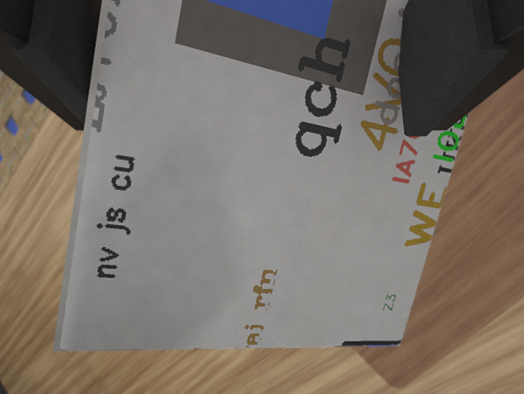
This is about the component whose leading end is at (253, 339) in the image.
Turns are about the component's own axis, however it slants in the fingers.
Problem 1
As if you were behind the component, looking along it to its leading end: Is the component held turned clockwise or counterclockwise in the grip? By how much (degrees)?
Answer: Counterclockwise, 21 degrees
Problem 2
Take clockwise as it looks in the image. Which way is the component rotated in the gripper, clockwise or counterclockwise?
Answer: Counterclockwise
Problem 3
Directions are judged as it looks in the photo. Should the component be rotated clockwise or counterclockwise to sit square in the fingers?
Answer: Clockwise
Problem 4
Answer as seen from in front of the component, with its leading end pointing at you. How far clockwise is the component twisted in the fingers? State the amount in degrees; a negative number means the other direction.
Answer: 21
